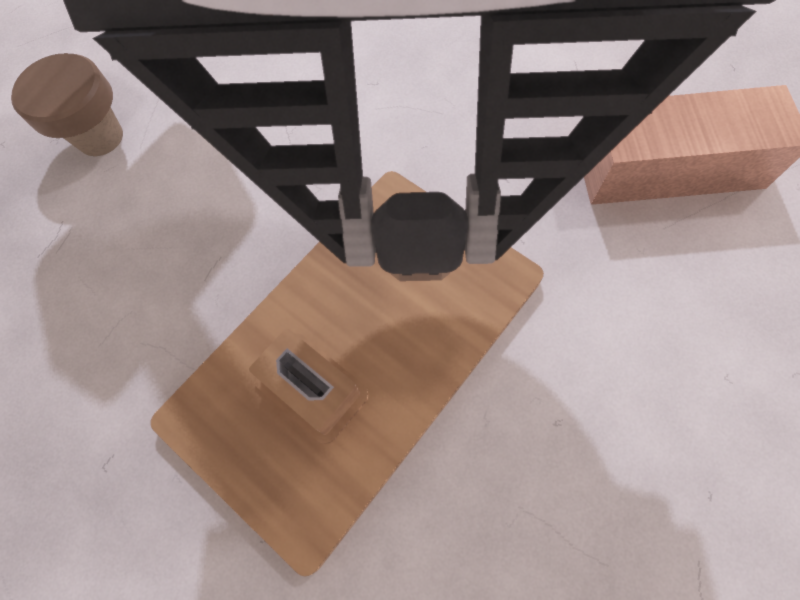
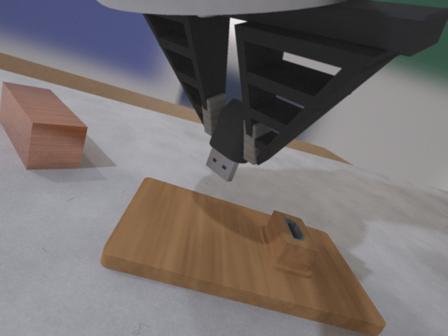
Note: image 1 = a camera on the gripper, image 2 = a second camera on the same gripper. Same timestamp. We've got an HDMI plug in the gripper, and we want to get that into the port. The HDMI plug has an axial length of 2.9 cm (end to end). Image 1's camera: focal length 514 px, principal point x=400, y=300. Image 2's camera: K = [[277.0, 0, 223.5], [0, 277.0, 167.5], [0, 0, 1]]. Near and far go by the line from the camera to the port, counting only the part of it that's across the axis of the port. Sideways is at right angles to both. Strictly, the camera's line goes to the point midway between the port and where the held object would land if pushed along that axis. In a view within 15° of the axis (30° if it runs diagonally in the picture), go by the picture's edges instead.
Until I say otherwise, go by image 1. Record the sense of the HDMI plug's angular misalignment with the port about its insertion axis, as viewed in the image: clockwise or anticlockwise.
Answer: anticlockwise
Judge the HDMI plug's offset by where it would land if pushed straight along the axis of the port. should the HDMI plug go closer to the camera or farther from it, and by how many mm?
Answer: closer to the camera, 11.2 mm
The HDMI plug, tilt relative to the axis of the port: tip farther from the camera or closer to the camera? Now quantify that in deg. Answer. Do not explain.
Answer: 0.0°
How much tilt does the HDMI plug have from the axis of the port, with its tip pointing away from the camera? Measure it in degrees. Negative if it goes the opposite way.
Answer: 0.0
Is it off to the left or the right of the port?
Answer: right
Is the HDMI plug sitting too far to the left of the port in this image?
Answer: No
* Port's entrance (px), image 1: x=301, y=377
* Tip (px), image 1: x=420, y=272
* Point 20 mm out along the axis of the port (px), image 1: x=279, y=354
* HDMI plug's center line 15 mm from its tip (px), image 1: x=419, y=242
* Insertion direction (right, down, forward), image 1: [0.04, 0.37, 0.93]
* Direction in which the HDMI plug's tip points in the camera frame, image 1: [0.04, 0.37, 0.93]
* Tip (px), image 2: x=219, y=173
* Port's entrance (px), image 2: x=294, y=229
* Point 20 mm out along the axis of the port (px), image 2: x=316, y=187
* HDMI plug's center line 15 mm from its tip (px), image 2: x=232, y=139
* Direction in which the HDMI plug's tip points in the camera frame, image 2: [-0.34, 0.88, 0.33]
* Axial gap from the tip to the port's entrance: 9.9 mm
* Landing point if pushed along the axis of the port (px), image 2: x=211, y=193
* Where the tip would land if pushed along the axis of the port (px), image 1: x=420, y=288
